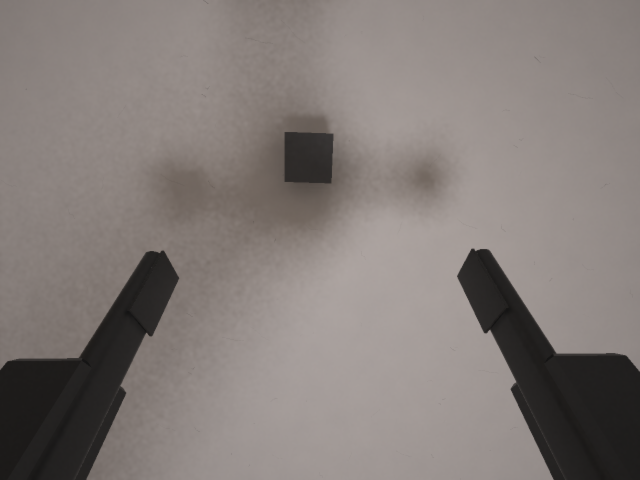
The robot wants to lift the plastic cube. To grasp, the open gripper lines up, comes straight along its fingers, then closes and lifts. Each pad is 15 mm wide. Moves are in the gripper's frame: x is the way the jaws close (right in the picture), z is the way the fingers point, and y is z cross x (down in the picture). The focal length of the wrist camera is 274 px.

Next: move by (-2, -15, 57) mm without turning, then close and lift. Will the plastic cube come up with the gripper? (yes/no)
yes
